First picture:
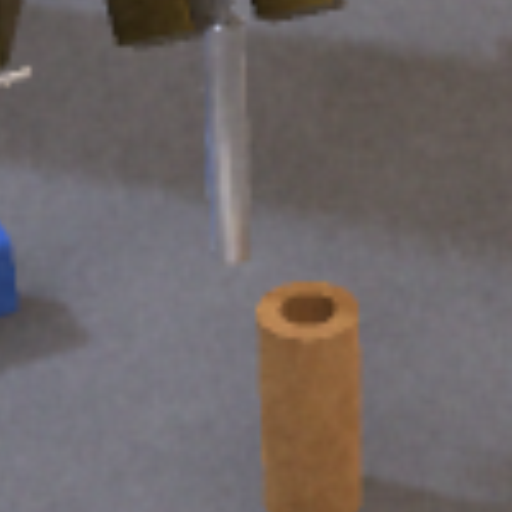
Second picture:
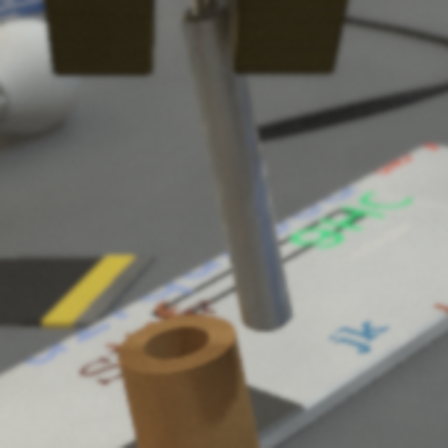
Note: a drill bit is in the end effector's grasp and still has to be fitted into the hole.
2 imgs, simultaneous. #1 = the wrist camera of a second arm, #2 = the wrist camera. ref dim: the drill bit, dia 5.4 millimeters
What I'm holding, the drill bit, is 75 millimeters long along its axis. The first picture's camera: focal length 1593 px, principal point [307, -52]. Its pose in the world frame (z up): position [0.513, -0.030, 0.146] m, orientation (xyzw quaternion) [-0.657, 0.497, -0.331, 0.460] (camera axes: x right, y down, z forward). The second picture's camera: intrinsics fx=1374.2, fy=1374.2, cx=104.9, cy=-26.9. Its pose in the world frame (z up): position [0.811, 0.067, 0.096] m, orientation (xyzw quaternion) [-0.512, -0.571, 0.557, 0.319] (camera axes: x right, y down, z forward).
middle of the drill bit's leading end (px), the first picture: [231, 257]
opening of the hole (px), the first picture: [307, 309]
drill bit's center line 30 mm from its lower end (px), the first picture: [222, 47]
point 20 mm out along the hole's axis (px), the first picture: [304, 171]
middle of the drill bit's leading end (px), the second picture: [268, 321]
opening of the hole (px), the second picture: [176, 342]
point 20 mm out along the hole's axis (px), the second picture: [139, 169]
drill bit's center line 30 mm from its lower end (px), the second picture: [213, 45]
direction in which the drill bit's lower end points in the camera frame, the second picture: [0.20, 0.96, 0.20]
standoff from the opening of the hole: 3.6 mm
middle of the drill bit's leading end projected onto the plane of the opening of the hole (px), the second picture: [274, 353]
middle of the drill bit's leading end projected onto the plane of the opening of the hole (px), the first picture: [232, 280]

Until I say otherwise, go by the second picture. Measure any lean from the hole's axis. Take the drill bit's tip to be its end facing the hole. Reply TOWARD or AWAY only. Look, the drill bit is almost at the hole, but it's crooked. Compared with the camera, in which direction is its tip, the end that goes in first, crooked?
AWAY

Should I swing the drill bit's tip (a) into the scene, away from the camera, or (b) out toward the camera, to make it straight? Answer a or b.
b

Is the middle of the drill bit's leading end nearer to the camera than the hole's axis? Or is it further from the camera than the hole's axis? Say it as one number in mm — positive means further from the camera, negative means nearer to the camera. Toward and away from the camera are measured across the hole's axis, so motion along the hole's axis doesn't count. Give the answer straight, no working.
-7.0

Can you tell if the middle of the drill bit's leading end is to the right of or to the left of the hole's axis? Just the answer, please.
right

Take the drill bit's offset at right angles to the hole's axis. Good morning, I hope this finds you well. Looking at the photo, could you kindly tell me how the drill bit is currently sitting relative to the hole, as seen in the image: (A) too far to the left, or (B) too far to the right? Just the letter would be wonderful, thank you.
B

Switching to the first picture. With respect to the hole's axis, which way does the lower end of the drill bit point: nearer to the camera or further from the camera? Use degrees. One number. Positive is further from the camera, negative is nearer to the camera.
-1.6

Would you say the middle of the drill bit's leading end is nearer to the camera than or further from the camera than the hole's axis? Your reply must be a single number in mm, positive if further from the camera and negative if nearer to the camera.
7.4

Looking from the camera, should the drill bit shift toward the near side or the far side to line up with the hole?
Near side
